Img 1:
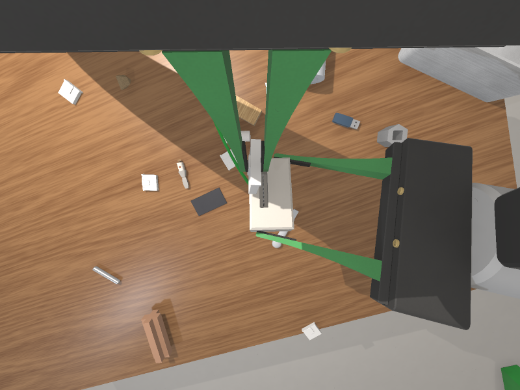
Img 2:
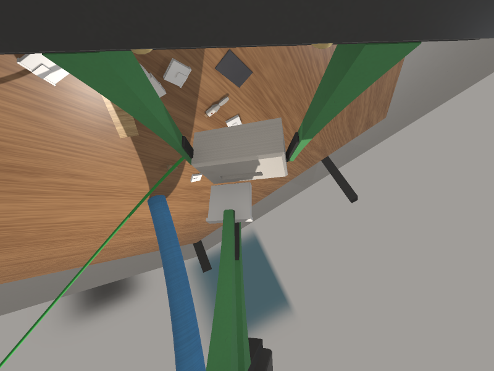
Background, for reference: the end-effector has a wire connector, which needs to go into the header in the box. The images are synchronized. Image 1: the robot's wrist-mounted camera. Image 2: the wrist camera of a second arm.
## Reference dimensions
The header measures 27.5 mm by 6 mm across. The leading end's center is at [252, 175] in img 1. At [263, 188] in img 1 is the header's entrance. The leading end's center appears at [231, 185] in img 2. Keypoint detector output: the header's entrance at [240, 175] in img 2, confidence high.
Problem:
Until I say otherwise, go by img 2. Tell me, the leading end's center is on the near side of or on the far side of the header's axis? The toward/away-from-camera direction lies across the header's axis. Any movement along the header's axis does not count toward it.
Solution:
Far side

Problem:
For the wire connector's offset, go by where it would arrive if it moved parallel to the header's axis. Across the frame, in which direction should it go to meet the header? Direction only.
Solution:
right

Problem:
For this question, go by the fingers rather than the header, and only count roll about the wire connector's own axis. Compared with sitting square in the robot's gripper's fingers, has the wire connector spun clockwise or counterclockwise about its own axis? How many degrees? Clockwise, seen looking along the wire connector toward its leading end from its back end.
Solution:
1° clockwise

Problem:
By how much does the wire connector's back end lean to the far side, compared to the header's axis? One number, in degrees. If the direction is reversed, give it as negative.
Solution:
-6

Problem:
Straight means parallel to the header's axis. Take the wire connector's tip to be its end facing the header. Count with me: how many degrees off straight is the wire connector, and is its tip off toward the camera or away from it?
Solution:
6 degrees, away from the camera.
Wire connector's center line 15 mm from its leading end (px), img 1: [254, 167]
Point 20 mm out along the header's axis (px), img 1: [264, 179]
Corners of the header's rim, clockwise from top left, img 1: [258, 170], [267, 169], [268, 207], [259, 207]
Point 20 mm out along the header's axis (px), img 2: [240, 206]
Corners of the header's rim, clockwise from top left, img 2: [218, 176], [261, 171], [263, 175], [222, 179]
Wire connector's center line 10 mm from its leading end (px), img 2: [230, 199]
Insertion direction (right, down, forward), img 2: [-0.01, -0.94, 0.35]
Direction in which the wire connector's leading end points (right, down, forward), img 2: [0.01, -0.90, 0.44]
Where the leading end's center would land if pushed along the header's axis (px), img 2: [231, 181]
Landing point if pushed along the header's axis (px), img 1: [252, 176]
